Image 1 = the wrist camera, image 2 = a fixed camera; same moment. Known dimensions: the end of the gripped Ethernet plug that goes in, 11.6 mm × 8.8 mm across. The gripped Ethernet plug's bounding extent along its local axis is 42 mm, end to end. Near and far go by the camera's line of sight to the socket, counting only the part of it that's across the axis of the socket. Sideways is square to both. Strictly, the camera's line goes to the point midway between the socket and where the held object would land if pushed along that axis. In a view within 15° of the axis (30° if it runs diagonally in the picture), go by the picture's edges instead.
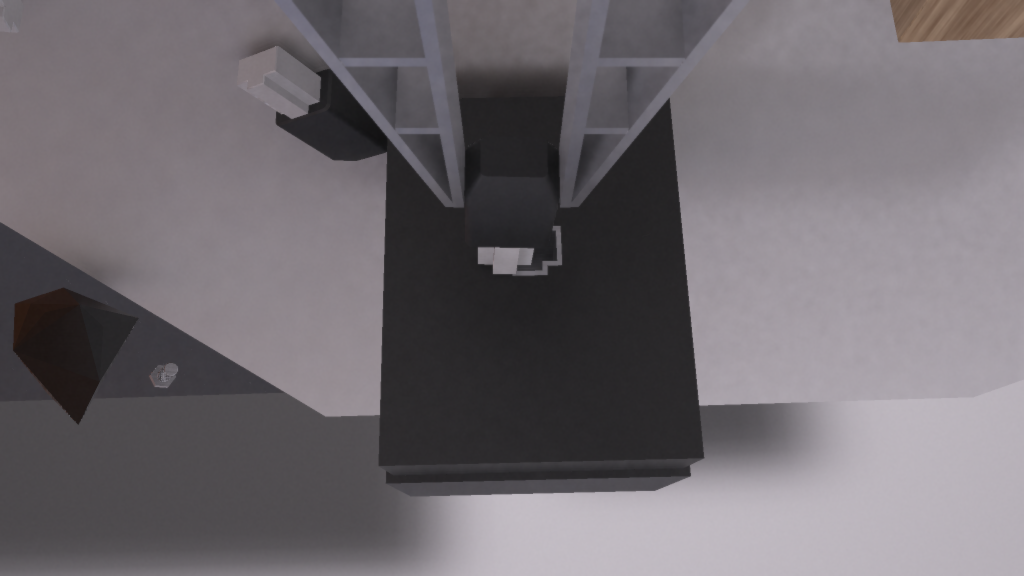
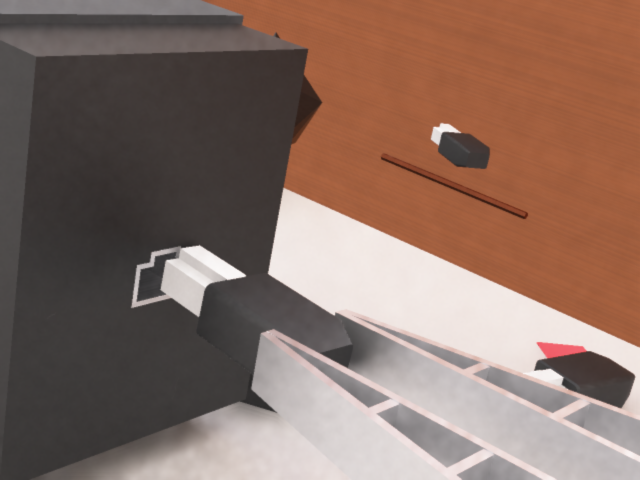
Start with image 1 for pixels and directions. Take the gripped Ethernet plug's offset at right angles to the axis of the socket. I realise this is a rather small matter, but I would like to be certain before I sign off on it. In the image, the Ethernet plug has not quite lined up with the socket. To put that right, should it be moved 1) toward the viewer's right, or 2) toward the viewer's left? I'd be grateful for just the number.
1

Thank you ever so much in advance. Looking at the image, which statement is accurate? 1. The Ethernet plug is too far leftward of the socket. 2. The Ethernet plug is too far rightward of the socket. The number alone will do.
1

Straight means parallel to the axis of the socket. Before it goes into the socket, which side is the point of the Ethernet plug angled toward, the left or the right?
It's angled toward the left.

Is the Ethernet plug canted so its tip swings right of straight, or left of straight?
Left

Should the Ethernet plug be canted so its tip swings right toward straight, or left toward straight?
Right

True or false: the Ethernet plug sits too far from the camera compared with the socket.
False

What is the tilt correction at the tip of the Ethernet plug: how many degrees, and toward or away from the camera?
2° away from the camera

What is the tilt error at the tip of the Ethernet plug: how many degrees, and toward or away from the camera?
2° toward the camera

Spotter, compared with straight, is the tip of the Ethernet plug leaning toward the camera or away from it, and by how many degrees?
Toward the camera, 2°
